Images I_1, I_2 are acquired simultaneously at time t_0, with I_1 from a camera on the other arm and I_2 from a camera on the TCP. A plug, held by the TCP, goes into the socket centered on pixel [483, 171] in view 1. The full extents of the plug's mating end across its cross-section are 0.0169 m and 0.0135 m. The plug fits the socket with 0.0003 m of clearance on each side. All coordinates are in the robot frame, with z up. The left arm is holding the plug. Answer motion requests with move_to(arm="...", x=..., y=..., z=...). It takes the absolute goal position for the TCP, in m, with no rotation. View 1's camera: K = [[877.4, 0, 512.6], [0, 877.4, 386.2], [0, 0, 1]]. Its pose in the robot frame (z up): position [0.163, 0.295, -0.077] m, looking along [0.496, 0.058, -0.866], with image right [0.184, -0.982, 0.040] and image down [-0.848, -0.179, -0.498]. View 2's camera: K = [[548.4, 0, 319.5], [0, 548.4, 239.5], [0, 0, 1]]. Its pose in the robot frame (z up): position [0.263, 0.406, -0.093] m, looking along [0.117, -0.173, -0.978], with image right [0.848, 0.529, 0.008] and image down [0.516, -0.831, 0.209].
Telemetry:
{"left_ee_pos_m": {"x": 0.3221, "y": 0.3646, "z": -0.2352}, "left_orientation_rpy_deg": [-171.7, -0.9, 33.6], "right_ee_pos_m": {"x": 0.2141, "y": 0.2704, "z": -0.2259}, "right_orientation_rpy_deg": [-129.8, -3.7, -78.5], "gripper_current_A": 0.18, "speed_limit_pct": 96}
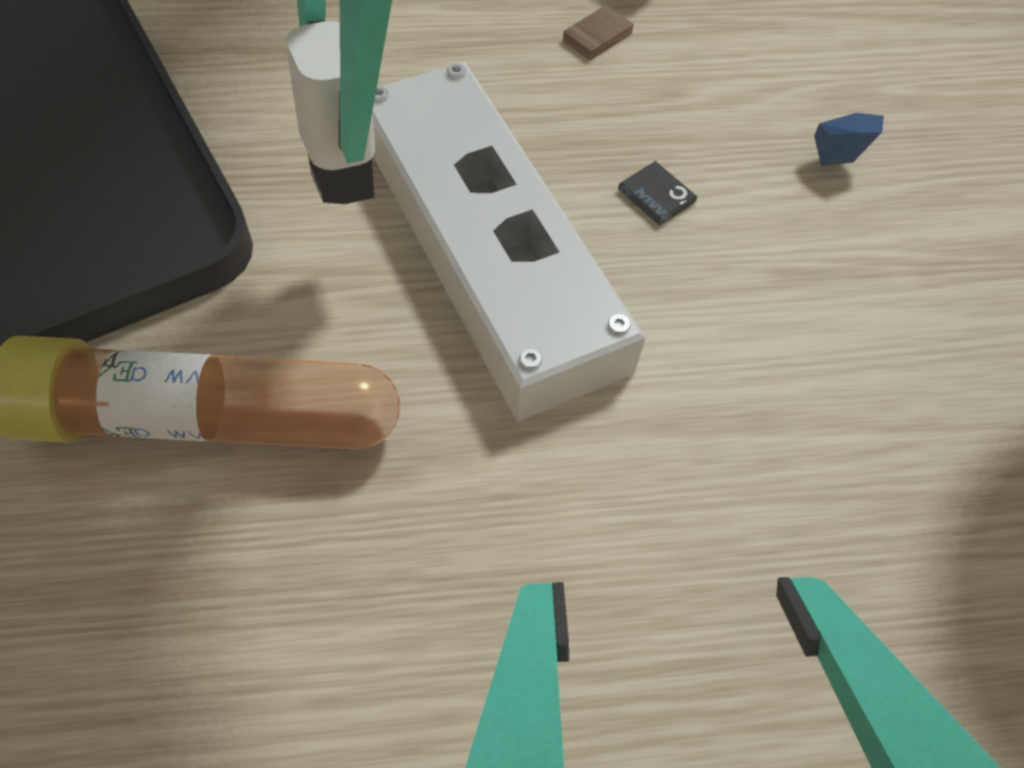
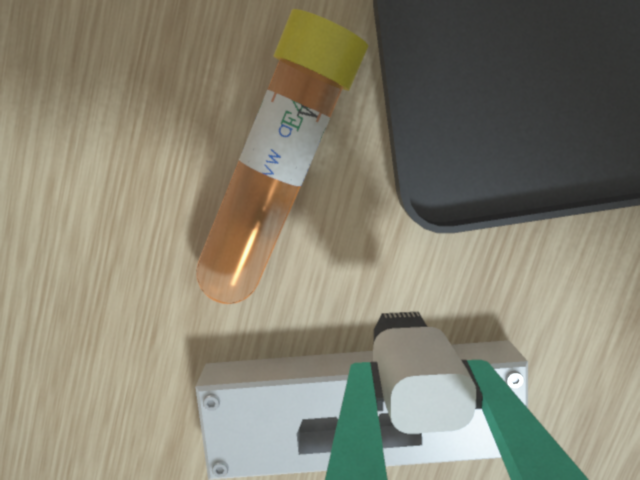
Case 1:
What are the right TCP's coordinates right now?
{"x": 0.2141, "y": 0.2704, "z": -0.2259}
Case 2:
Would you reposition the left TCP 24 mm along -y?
move_to(arm="left", x=0.3221, y=0.3406, z=-0.2352)
